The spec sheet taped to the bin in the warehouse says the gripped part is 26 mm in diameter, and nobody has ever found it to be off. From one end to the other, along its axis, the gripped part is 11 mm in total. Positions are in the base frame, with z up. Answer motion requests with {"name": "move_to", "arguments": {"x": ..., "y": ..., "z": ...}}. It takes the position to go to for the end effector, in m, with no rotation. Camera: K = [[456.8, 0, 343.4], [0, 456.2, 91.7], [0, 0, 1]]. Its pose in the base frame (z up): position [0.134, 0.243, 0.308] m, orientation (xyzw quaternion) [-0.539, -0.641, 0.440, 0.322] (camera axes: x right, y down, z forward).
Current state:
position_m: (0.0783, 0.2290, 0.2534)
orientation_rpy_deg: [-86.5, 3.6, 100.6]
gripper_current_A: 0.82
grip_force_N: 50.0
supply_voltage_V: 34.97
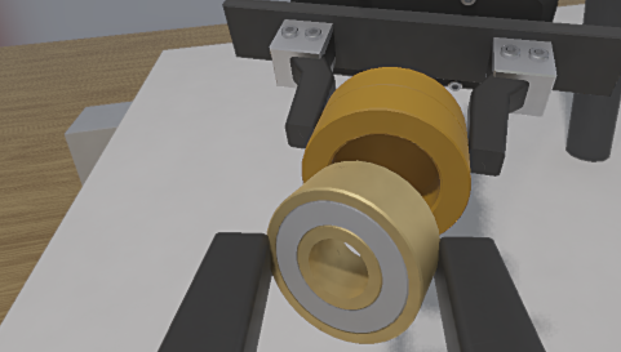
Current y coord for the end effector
0.2290

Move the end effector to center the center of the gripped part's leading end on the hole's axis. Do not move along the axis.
{"name": "move_to", "arguments": {"x": 0.0779, "y": 0.2284, "z": 0.2415}}

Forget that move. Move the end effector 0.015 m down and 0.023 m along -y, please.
{"name": "move_to", "arguments": {"x": 0.0783, "y": 0.2060, "z": 0.2384}}
